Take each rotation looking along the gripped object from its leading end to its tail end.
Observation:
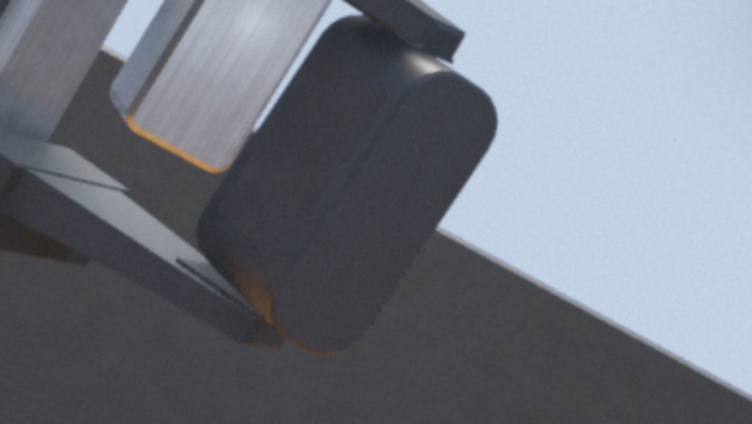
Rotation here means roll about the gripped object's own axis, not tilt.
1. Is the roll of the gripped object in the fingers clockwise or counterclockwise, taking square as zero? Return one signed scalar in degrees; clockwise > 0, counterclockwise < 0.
5
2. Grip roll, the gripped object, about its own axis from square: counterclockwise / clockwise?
Clockwise
